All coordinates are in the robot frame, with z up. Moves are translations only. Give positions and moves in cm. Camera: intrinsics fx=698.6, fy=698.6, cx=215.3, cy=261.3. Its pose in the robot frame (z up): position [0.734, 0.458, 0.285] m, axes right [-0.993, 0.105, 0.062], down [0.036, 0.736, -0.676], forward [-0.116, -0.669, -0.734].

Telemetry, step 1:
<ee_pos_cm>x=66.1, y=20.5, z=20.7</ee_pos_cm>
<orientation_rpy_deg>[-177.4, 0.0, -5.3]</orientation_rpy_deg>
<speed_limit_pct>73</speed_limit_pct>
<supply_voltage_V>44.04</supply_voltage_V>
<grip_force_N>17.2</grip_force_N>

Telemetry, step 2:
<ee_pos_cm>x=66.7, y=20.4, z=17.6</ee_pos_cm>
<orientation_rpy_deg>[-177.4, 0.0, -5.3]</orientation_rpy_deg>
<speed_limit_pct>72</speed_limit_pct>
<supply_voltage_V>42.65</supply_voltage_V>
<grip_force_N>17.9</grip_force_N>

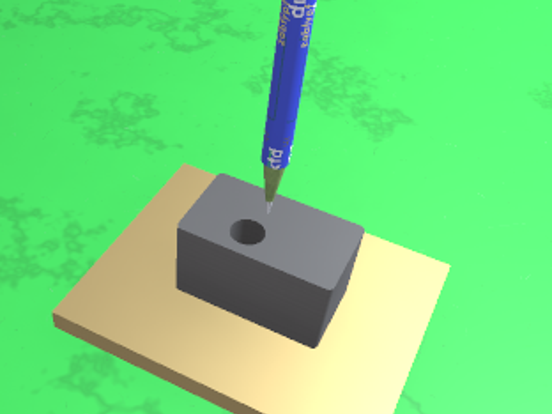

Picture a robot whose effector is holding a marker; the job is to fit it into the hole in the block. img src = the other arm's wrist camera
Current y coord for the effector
20.4 cm

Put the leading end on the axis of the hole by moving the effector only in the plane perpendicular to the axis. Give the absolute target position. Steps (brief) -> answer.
Now at x=66.7, y=20.4, z=17.6
Move by x=1.0, y=0.6, z=0.0
x: 66.7 + 1.0 = 67.7
y: 20.4 + 0.6 = 21.0
z: 17.6 + 0.0 = 17.6
=> x=67.7, y=21.0, z=17.6

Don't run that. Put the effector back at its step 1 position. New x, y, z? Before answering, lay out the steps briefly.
Now at x=66.7, y=20.4, z=17.6
Move by x=-0.6, y=0.1, z=3.1
x: 66.7 - 0.6 = 66.1
y: 20.4 + 0.1 = 20.5
z: 17.6 + 3.1 = 20.7
=> x=66.1, y=20.5, z=20.7
